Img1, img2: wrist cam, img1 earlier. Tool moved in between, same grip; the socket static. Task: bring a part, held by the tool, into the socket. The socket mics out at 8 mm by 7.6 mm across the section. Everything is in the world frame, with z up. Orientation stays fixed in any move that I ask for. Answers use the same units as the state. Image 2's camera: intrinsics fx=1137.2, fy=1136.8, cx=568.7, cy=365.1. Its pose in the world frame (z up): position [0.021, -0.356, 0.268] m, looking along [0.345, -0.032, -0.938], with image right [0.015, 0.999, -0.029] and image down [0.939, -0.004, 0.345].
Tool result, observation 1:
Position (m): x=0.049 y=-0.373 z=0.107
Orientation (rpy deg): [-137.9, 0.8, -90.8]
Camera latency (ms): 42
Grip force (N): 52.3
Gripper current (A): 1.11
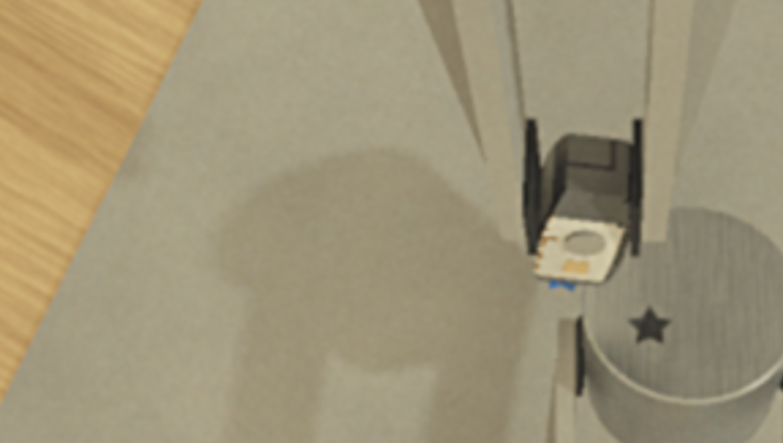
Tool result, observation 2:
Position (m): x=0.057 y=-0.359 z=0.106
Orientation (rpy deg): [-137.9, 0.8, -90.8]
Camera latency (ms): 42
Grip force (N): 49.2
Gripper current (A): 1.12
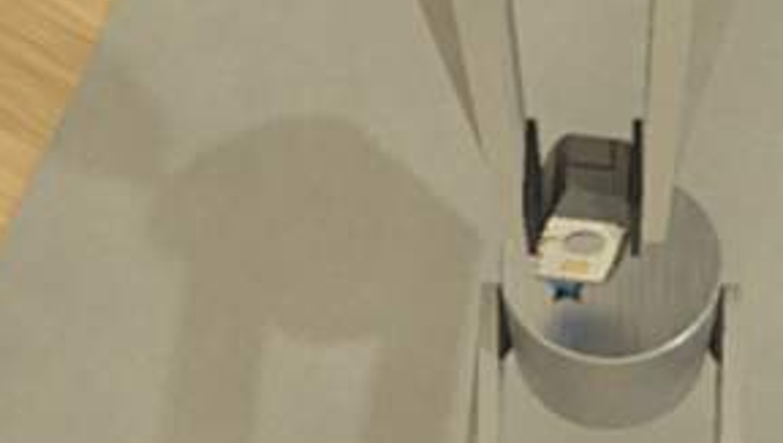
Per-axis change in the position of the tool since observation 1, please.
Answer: x=0.008 y=0.014 z=-0.001

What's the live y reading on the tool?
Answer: -0.359
